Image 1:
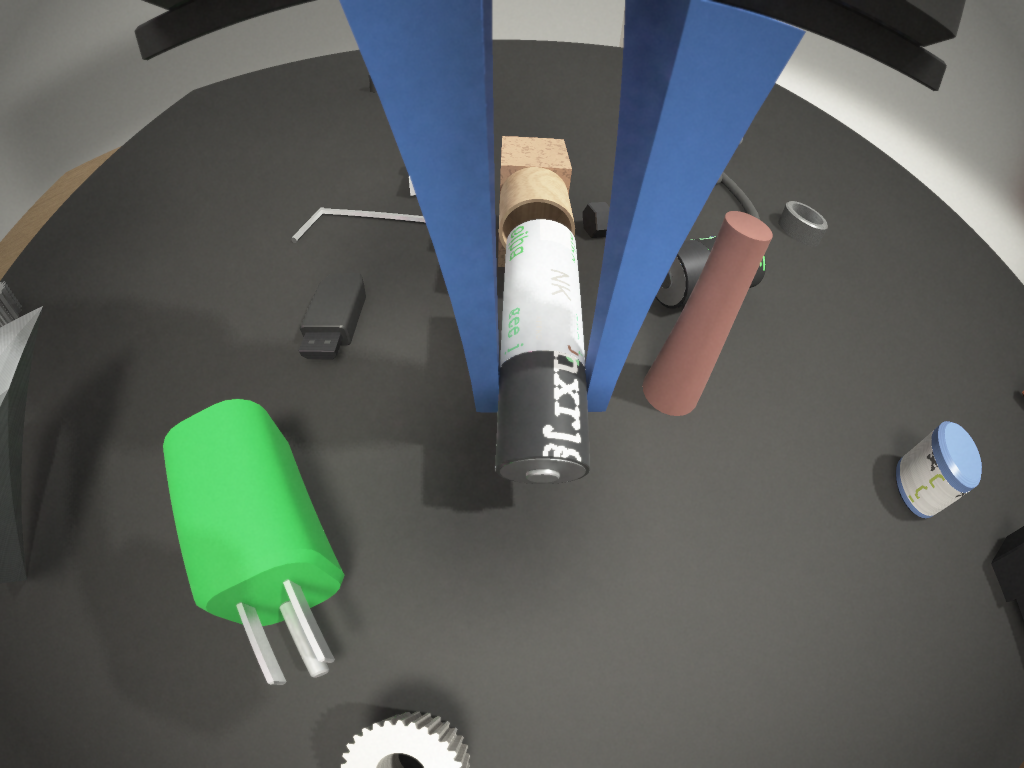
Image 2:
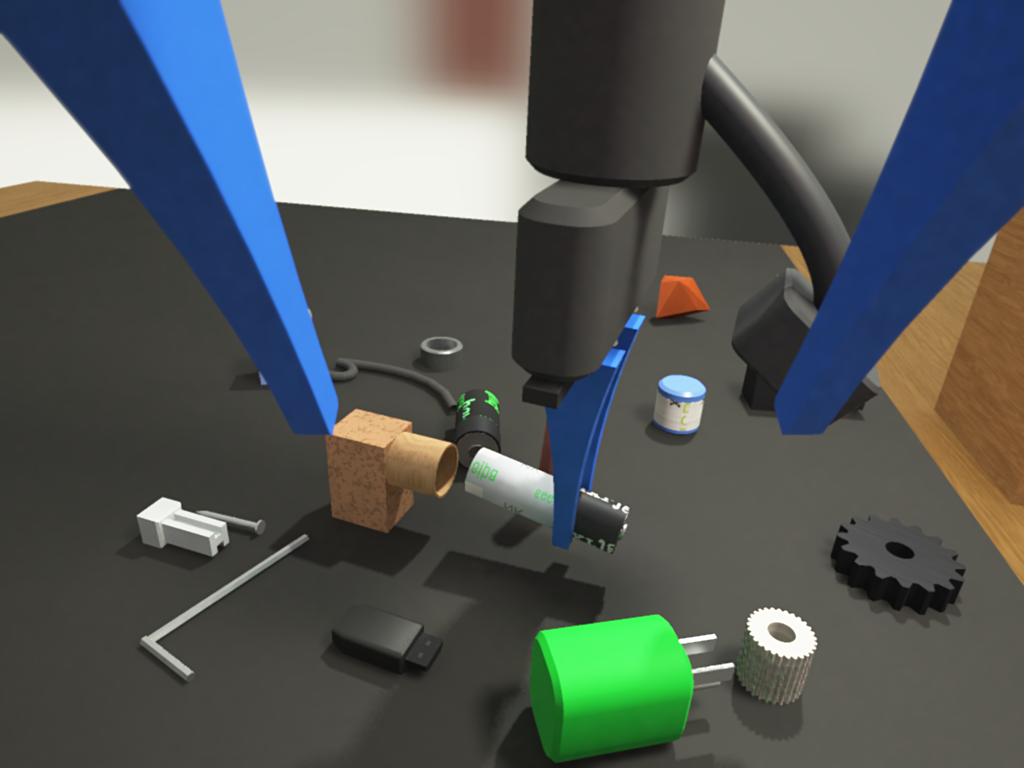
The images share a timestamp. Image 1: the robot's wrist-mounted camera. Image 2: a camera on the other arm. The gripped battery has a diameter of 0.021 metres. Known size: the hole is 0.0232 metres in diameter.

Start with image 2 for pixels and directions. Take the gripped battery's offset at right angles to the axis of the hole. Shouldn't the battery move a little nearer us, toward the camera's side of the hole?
No

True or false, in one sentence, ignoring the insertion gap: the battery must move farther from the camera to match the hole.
True, it must move farther from the camera.

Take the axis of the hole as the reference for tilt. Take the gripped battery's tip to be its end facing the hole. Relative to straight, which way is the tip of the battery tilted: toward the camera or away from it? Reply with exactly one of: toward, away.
toward

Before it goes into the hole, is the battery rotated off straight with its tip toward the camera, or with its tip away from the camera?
It's rotated with its tip toward the camera.

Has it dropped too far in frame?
No

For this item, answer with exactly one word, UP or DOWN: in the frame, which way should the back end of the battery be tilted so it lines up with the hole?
UP
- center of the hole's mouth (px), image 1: [537, 231]
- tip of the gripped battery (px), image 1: [541, 244]
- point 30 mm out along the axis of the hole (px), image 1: [541, 289]
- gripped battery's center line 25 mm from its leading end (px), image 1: [542, 309]
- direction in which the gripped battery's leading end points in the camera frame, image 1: [0.03, -0.88, 0.48]
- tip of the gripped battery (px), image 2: [474, 469]
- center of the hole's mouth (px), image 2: [446, 470]
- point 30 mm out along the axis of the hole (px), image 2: [507, 486]
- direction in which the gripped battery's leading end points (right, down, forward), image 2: [-0.91, -0.34, 0.25]
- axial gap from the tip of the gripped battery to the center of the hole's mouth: 14 mm
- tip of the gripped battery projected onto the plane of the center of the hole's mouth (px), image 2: [446, 462]
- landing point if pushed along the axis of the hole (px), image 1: [538, 220]
